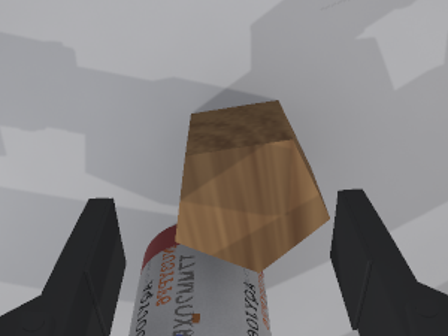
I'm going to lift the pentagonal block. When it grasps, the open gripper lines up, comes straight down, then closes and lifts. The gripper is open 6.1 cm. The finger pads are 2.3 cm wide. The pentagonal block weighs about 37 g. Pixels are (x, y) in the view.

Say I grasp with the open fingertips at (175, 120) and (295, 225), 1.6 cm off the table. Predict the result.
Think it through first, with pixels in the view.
Way in: clear.
The fingers overlap it by 1.9 cm from their tips.
Width at the pads: 4.9 cm
Once gripped, the pads press on it head-on.
Weight: about 37 g
Center of mass: (246, 182), 0.2 cm horizontally from the middle of where it's gripped
The pads can hold that.
Answer: It's held firmly, and lifts cleanly.
